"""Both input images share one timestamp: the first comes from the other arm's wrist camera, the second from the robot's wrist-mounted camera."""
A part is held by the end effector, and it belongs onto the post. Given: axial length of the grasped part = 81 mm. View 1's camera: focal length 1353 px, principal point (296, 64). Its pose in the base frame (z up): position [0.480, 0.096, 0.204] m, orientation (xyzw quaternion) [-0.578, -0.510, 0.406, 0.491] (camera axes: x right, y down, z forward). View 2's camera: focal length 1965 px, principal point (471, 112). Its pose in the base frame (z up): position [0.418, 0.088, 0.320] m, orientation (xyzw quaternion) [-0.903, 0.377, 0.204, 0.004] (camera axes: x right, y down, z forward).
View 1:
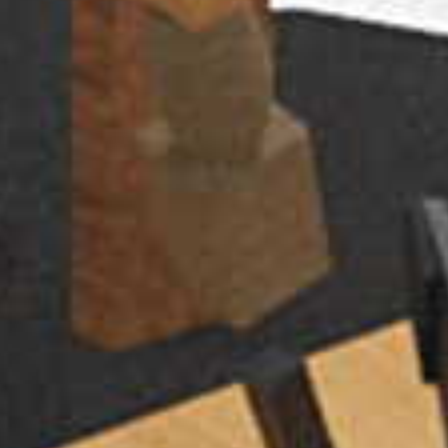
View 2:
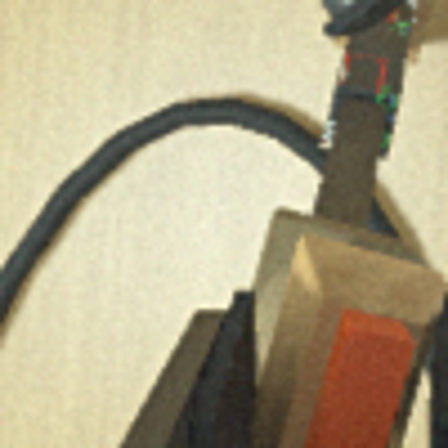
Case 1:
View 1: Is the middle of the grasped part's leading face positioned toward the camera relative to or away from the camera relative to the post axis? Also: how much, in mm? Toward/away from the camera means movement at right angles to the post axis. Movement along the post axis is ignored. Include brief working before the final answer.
View 1: leading end at (251, 268), post at (270, 366)
View 2: leading end at (324, 293), post at (327, 275)
Let g be the gap along the axis, d the offset away from view 1's camera, and s the offset to the right in view 1
s ≈ 1.8 mm
In view 1 it looks 11.7 mm out along the axis: 0.81 g + 0.58 d = 11.7
In view 2 it looks 1.8 mm out along the axis: 0.33 g + 0.84 d - 0.43 s = 1.8
Solving: g = 17.0 mm, d = -3.6 mm
So: 3.6 mm toward
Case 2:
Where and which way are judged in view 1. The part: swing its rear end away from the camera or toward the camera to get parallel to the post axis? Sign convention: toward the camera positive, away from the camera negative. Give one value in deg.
-15
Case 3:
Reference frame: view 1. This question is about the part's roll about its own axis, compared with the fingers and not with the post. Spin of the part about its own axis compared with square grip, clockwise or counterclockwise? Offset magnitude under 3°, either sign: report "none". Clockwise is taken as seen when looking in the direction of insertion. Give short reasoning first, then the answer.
Across its leading end, its midline runs from (204, 300) to (297, 237)
Square in the fingers, that would run from (215, 307) to (286, 230)
So it's rolled about 16° clockwise
So: Clockwise
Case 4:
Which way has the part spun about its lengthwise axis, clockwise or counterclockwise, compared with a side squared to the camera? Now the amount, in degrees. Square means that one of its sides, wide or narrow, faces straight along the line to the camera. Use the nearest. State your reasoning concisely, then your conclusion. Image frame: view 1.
Across its leading end, its midline runs from (204, 300) to (297, 237)
Square to the camera, that would run from (194, 281) to (309, 255)
So it's rolled about 28° counterclockwise
So: 28° counterclockwise
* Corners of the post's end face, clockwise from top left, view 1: (236, 372), (274, 343), (305, 360), (266, 390)
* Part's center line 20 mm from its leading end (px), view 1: (225, 146)
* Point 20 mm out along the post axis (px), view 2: (312, 341)
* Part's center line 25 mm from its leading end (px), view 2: (331, 318)
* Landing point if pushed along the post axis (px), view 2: (335, 239)
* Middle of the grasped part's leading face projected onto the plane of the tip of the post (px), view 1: (290, 377)
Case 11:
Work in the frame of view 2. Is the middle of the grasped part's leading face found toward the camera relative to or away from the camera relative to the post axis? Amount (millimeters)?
4.2 mm toward
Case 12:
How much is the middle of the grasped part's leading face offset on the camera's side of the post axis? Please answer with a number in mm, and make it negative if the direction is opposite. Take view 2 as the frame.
4.2
